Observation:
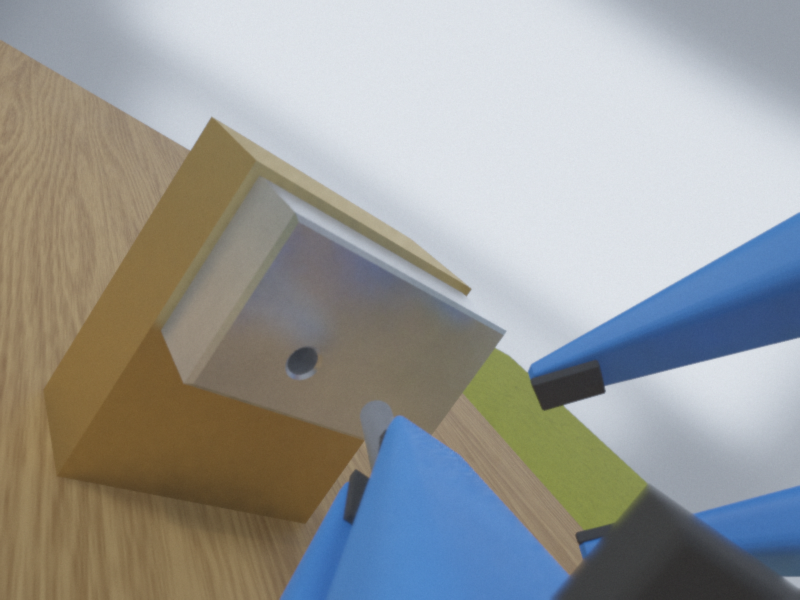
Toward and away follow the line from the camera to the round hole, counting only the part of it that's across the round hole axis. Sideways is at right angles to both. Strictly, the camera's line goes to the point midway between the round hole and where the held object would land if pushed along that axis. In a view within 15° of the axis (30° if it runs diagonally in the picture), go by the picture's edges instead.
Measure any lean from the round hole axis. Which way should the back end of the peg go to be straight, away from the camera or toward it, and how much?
Away from the camera, 24.8 degrees.
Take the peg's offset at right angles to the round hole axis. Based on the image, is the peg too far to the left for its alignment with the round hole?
No
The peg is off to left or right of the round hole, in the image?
Right
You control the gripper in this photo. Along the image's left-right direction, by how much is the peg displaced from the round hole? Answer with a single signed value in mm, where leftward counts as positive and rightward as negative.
-6.5 mm
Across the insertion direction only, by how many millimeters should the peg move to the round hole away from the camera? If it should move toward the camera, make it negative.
-11.7 mm
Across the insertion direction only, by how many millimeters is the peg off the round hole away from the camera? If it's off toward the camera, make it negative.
+11.7 mm
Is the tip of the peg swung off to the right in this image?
Yes.
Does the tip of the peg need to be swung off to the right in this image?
No.
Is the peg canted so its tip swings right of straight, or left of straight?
Right
